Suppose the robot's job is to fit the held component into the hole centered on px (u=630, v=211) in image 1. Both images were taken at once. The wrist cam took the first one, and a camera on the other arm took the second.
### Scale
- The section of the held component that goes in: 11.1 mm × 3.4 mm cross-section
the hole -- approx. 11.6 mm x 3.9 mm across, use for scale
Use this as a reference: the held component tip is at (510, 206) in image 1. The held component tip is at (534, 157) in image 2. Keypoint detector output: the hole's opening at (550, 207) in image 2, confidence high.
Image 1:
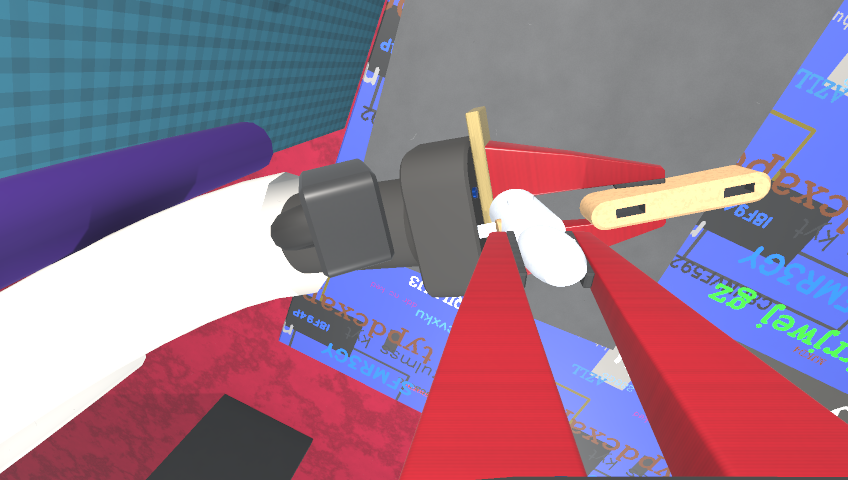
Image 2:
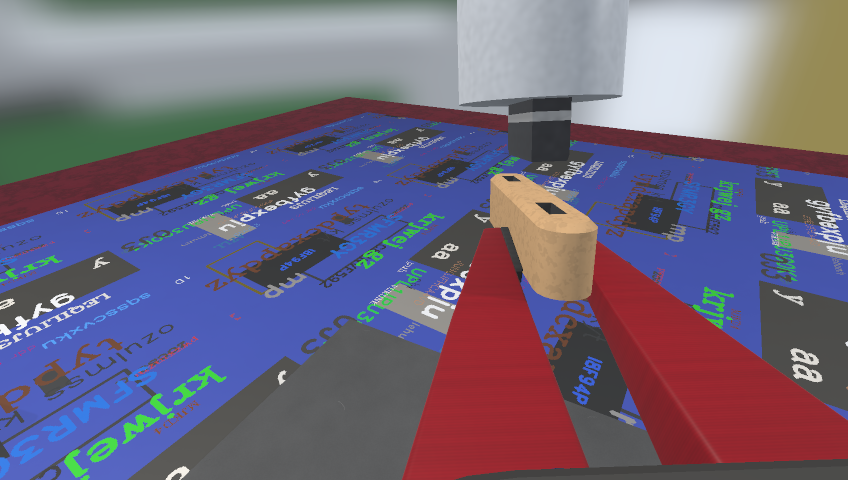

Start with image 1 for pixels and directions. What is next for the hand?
Move the held component 0.052 m right and 0.007 m down in the image. Then guide it straight in.

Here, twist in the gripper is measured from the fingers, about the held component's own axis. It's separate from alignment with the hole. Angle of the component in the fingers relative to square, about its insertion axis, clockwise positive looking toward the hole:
-11°

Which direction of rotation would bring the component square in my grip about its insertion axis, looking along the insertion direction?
Clockwise
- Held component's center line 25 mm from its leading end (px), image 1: (528, 227)
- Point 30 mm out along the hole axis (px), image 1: (671, 237)
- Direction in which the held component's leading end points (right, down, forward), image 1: [-0.03, -0.32, 0.95]
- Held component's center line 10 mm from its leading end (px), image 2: (537, 51)
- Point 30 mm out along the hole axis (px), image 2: (559, 67)
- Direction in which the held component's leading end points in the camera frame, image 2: [0.04, 0.97, 0.25]
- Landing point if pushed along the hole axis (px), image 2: (527, 310)
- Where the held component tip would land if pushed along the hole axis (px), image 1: (502, 194)

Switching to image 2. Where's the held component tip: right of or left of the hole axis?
Left
